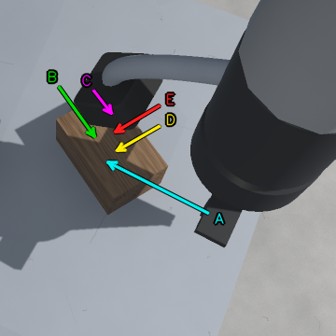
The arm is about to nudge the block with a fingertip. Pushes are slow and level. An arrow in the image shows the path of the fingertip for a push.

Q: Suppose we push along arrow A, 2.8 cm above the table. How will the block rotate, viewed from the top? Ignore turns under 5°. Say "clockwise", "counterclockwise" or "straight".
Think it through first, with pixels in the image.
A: The push goes from (207, 212) to (108, 162).
In the image, it goes mostly left.
The center of mass is at (109, 151). Projected to the push's height, it's at (110, 146).
The push's line passes below the center of mass.
Pushing left, below the center of mass, turns it clockwise.
Answer: clockwise
